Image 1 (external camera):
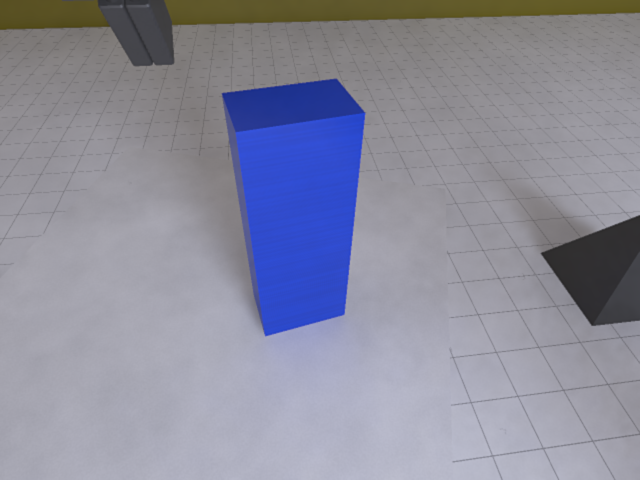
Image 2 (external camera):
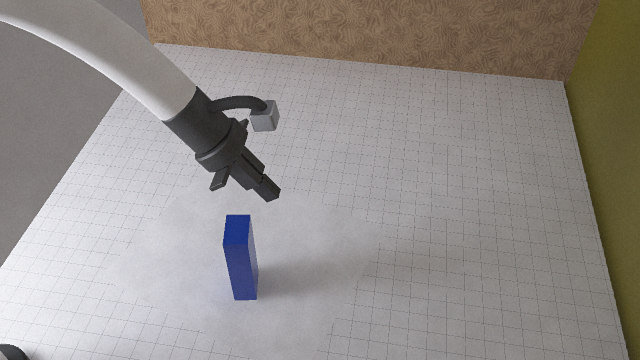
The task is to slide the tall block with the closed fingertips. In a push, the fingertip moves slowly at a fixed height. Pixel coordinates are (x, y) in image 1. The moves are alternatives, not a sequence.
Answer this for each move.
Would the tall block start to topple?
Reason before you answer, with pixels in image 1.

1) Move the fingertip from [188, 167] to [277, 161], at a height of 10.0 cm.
Center of mass: [295, 226]
The push is 10.0 cm up, and the edge of the base is 2.4 cm past the center of mass.
Tipping takes table friction over about 0.2, and most tables have more.
Answer: Yes.

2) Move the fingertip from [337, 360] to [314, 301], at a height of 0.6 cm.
Center of mass: [295, 226]
The push is 0.6 cm up, and the edge of the base is 1.6 cm past the center of mass.
Tipping takes table friction over about 2.7, and most tables have less.
Answer: No.
